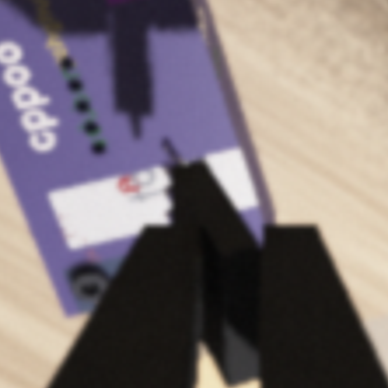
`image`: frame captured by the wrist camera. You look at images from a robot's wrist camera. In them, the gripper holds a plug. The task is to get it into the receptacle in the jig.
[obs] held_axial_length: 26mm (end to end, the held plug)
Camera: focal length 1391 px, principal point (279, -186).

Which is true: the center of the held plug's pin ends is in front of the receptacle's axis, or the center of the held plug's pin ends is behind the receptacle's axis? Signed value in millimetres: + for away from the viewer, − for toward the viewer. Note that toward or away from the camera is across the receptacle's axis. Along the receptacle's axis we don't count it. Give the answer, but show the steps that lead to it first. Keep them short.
Tip at (168, 189), receptacle at (82, 106)
Gap along the axis ≈ 11.3 mm
Pushed straight in, it lands at (170, 135)
Its miss has a component of 21.0 px away from the viewer
Scale that way ≈ 6.27 px/mm
Offset = 21.0 / 6.27 = 3.3 mm
Answer: 3.3
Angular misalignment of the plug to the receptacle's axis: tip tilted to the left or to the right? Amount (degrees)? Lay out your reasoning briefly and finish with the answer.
Tip at (168, 189)
20 mm back along its center line: (224, 285)
If it were straight, that would be at (162, 303)
The difference has a component of 60.1 px to the right
At about 8.82 px/mm, that's 60.1 / 8.82 = 6.8 mm
Its rear end leans asin(6.8 / 20) = 20° that way, so its tip points to the left
Answer: 20 deg left
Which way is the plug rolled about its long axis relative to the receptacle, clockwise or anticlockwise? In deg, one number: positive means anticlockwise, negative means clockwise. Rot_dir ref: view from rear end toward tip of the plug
-14
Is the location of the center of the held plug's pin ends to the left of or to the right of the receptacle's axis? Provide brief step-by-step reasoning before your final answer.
Tip at (168, 189), receptacle at (82, 106)
Gap along the axis ≈ 11.3 mm
Pushed straight in, it lands at (170, 135)
Its miss has a component of 90.9 px to the right
Scale that way ≈ 7.57 px/mm
Offset = 90.9 / 7.57 = 12.0 mm
Answer: Right
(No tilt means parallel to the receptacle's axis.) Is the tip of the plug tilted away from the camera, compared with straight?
Yes
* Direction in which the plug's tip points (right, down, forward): [-0.39, -0.31, 0.87]
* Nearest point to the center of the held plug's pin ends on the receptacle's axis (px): (74, 160)
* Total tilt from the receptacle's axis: 21 deg
